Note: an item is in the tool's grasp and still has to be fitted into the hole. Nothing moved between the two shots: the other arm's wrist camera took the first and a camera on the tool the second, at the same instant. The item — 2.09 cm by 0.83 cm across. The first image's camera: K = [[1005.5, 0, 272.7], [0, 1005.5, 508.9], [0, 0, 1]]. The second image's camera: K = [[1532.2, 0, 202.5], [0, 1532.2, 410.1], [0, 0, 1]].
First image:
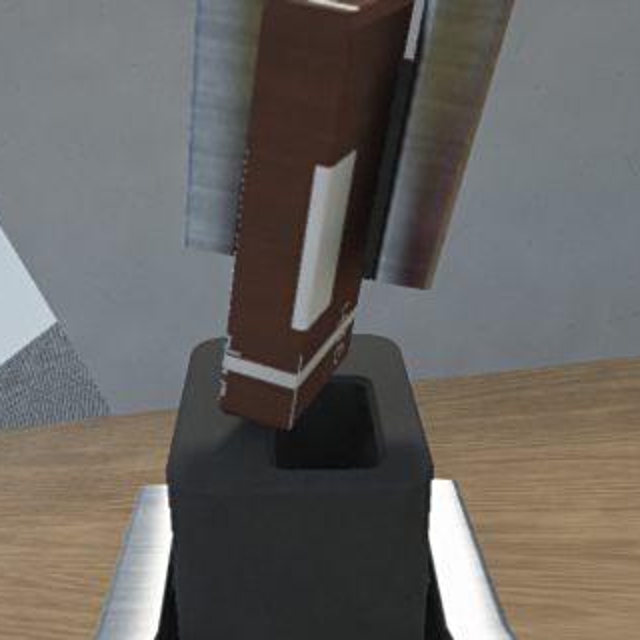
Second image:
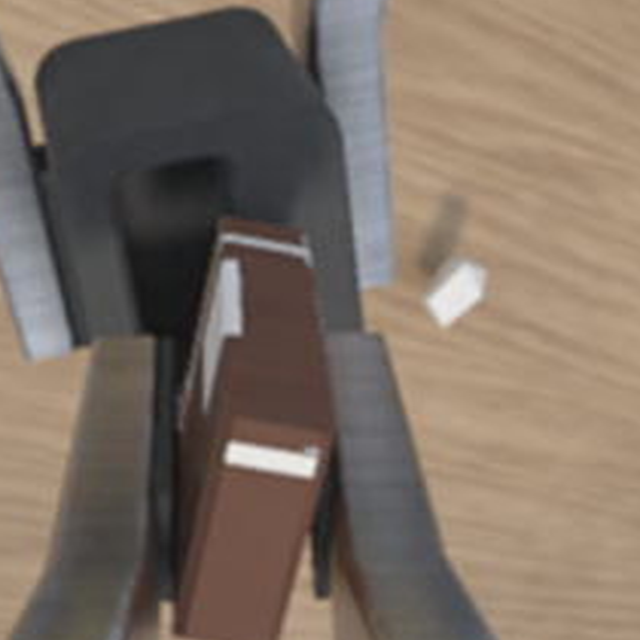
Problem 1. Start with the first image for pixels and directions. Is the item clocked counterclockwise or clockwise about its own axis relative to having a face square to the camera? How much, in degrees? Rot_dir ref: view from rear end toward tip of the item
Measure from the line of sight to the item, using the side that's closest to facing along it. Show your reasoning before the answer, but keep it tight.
Across its tip, its midline runs from [258, 377] to [314, 394]
Square to the camera, that would run from [256, 381] to [316, 390]
So it's rolled about 16° clockwise
Answer: clockwise, 16 degrees

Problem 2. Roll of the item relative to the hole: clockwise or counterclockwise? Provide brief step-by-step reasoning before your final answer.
Across its tip, its midline runs from [258, 377] to [314, 394]
Matched to the hole, that would run from [255, 382] to [316, 389]
So it's rolled about 21° clockwise
Answer: clockwise

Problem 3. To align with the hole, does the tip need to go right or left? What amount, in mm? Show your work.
Tip at [286, 385], hole at [323, 418]
Gap along the axis ≈ 2.1 mm
Pushed straight in, it lands at [286, 403]
Its miss has a component of 36.9 px left
Scale that way ≈ 8.83 px/mm
Offset = 36.9 / 8.83 = 4.2 mm
Answer: right, 4.2 mm

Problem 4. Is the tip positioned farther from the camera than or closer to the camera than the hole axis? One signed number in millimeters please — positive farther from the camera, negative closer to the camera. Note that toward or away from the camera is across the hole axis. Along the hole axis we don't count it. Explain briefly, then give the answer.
The first image: tip at [286, 385], hole at [323, 418]
The second image: tip at [241, 320], hole at [189, 280]
Let g be the gap along the axis, d the offset away from the first image's camera, and s the offset to the right in the first image
s ≈ -4.2 mm
In the first image it looks 3.7 mm out along the axis: 0.91 g + 0.41 d + 0.01 s = 3.7
In the second image it looks 5.3 mm out along the axis: 0.47 g + 0.87 d - 0.14 s = 5.3
Solving: g = 2.2 mm, d = 4.2 mm
Answer: 4.2

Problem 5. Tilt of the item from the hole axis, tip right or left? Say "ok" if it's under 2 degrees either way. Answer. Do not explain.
left

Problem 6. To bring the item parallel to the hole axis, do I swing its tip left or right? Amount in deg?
right, 9 degrees

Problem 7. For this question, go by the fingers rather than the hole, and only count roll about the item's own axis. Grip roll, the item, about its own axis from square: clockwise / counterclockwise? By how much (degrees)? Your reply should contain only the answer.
clockwise, 13 degrees

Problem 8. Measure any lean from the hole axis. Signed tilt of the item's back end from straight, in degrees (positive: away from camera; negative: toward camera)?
-6°

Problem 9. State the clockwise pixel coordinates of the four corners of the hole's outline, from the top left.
[274, 378], [365, 376], [382, 465], [272, 467]

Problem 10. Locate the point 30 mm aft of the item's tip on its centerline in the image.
[327, 114]

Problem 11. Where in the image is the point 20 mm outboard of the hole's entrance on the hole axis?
[323, 237]

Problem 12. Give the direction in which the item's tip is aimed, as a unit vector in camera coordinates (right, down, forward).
[-0.13, 0.80, 0.58]

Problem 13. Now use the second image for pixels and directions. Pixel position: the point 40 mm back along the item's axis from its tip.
[251, 533]

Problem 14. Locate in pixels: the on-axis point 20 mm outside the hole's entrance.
[225, 383]

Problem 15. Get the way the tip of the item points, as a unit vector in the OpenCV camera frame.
[0.00, -0.44, 0.90]

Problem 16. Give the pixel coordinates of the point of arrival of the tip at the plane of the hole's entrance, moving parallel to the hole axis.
[237, 310]
